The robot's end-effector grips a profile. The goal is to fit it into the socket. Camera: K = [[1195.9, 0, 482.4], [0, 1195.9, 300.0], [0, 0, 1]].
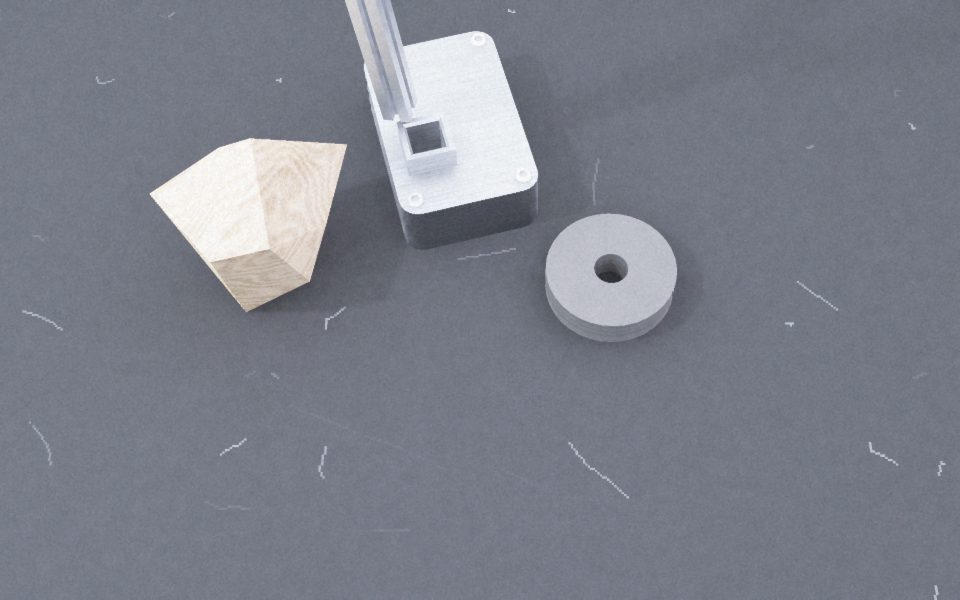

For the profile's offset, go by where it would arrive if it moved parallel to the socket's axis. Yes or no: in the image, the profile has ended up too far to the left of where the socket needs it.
Yes
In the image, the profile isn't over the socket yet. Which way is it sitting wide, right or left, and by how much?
Left, 8 mm
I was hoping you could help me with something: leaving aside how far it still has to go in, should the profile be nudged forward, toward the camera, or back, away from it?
forward
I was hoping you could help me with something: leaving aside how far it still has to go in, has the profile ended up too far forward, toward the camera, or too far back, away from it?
back
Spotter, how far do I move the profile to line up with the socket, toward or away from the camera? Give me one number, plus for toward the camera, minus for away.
+12 mm
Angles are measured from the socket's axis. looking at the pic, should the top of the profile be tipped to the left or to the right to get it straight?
right
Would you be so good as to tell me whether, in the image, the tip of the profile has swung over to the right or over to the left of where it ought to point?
It has swung 5° over to the right.
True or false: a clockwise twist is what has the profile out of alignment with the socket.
True
